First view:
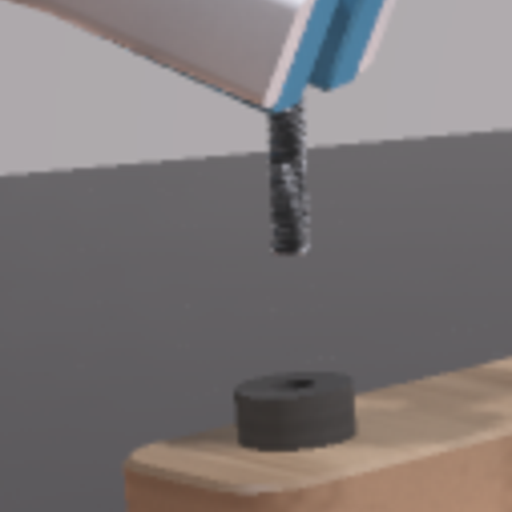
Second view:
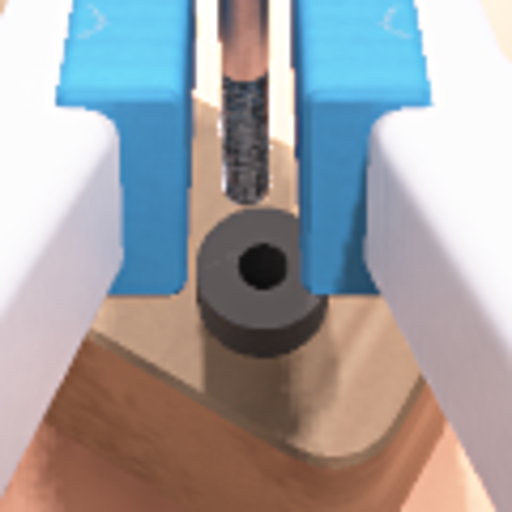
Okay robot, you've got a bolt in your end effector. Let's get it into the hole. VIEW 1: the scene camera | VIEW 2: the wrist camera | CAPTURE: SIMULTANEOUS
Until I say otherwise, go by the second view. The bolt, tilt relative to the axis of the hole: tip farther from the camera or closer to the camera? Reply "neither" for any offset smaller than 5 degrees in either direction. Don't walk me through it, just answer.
neither
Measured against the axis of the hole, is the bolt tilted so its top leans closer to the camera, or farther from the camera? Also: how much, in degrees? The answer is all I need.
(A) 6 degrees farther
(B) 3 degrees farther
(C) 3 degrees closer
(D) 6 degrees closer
B
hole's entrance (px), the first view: [293, 384]
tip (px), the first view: [290, 252]
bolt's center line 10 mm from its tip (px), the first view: [287, 157]
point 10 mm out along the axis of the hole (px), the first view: [286, 289]
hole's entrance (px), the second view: [263, 266]
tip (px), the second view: [245, 187]
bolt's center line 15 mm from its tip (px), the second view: [244, 81]
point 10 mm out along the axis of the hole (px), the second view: [263, 210]
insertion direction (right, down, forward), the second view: [0.01, 0.66, 0.76]
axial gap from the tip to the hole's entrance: 0.0136 m
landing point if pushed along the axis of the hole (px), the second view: [245, 266]
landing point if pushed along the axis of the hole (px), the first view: [299, 381]
